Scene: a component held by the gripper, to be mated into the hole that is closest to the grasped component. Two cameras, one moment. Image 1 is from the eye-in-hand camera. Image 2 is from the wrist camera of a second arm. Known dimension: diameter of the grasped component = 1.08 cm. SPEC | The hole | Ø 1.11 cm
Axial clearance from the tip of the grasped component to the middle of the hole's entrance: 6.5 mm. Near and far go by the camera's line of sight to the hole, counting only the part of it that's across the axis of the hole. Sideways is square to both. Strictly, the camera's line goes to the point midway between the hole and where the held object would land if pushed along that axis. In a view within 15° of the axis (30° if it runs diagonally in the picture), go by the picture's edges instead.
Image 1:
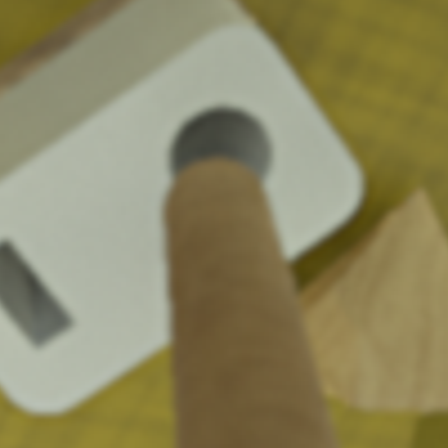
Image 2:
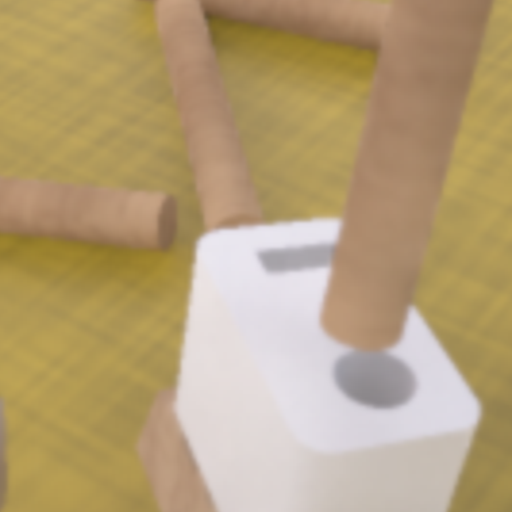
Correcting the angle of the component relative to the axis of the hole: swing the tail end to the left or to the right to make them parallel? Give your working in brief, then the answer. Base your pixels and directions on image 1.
Tip at [216, 210]
30 mm back along its center line: [238, 344]
If it were straight, that would be at [279, 341]
The difference has a component of 37.4 px to the left
At about 12.88 px/mm, that's 37.4 / 12.88 = 2.9 mm
Its tail end leans asin(2.9 / 30) = 6° that way, so its tip points to the right
So: right
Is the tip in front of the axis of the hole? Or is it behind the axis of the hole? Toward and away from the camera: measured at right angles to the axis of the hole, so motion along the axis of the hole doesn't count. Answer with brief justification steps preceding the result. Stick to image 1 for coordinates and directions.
Image 1: tip at [216, 210], hole at [220, 157]
Image 2: tip at [361, 325], hole at [375, 378]
Let g be the gap along the axis, d the offset away from image 1's camera, and s the offset to the right in image 1
s ≈ -2.9 mm
In image 1 it looks 4.4 mm out along the axis: 0.35 g + 0.94 d + 0.03 s = 4.4
In image 2 it looks 5.9 mm out along the axis: 0.75 g - 0.29 d - 0.59 s = 5.9
Solving: g = 6.5 mm, d = 2.4 mm
So: behind
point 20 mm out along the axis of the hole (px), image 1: [259, 226]
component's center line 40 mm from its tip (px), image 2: [434, 30]
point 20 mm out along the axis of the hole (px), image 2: [408, 255]
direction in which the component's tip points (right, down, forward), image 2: [-0.19, 0.84, 0.50]
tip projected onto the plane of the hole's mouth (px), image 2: [351, 363]
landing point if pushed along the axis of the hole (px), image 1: [205, 188]
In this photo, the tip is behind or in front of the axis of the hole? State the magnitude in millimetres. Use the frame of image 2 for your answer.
behind, 1.6 mm
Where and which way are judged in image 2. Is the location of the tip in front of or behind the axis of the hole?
behind
